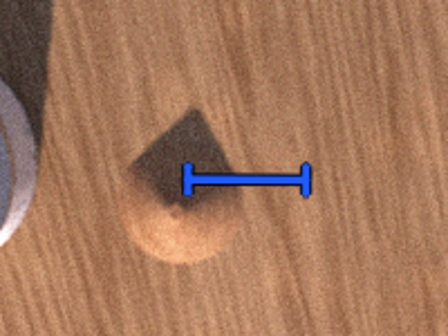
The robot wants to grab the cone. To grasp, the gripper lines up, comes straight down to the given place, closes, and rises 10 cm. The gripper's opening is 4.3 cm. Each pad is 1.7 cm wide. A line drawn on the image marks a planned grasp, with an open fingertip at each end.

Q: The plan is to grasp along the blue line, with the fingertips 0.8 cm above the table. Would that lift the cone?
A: No.
